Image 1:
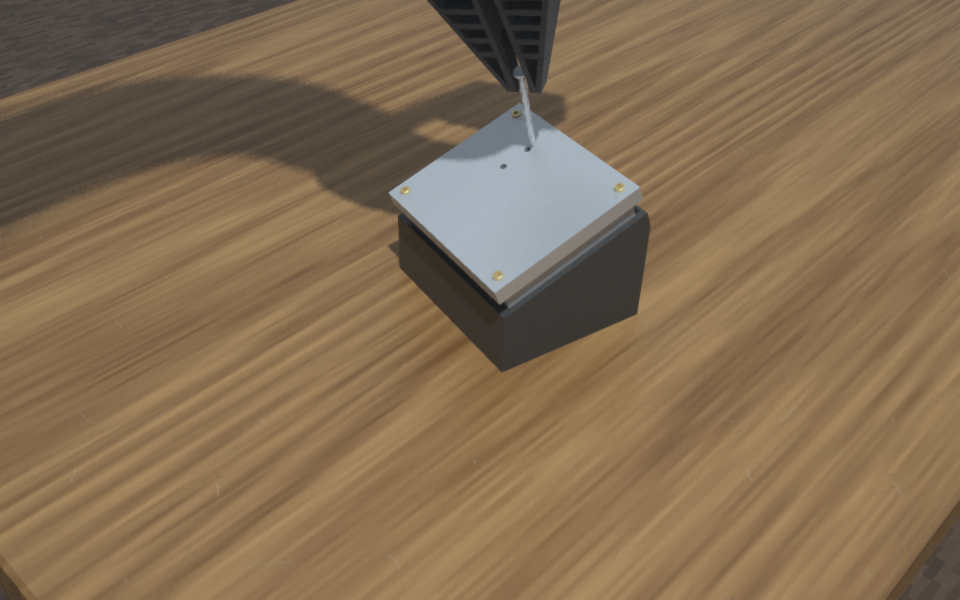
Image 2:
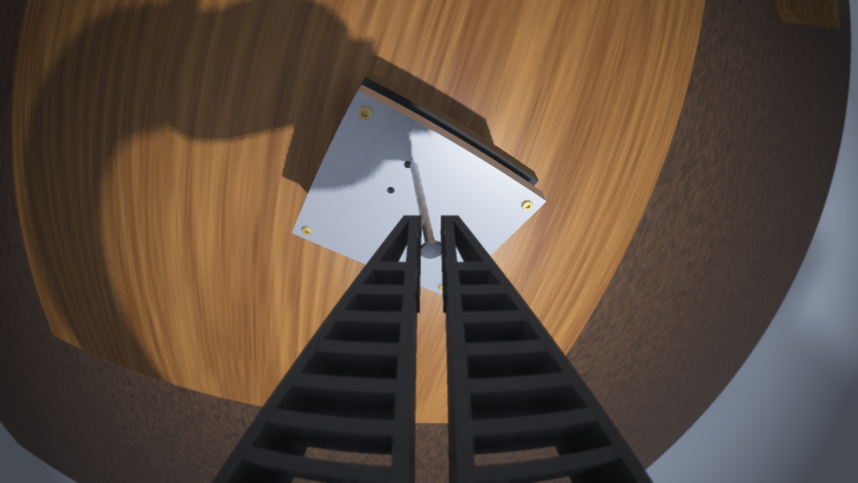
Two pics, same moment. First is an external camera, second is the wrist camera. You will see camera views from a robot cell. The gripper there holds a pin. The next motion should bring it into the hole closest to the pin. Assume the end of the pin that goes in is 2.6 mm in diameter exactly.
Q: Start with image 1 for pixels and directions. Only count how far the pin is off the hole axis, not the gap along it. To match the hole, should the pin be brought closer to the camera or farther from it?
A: Closer

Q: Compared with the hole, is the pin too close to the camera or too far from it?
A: Too far

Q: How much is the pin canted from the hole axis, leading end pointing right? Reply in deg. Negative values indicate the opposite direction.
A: -5

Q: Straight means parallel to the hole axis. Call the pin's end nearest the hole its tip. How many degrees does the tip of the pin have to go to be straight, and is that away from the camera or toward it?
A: 8°, toward the camera

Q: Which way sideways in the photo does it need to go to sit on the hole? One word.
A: left
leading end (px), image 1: [532, 146]
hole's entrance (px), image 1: [527, 149]
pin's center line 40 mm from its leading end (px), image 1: [520, 73]
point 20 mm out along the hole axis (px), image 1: [515, 111]
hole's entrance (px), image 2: [407, 164]
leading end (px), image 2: [412, 160]
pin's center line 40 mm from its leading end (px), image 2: [431, 246]
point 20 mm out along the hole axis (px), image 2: [404, 198]
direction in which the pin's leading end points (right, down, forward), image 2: [-0.15, -0.72, 0.68]
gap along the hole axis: 0 mm
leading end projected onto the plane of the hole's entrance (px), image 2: [412, 159]
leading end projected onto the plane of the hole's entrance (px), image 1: [533, 146]
